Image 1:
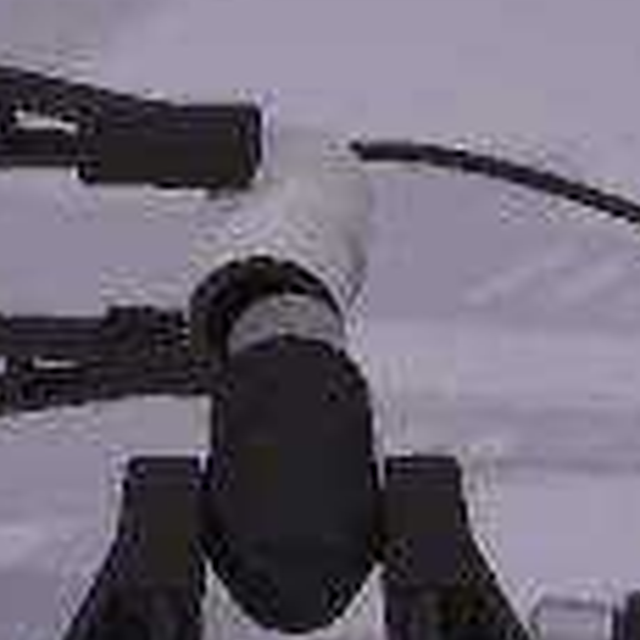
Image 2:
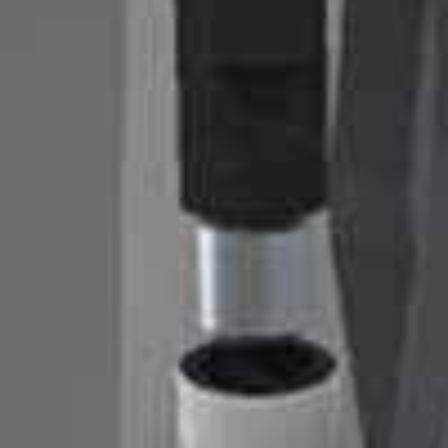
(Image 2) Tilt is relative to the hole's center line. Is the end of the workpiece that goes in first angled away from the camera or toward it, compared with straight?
toward
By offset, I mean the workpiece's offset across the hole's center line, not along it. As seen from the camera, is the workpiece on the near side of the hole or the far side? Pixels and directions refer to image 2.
far
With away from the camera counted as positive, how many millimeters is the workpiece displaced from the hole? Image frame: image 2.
2.8 mm
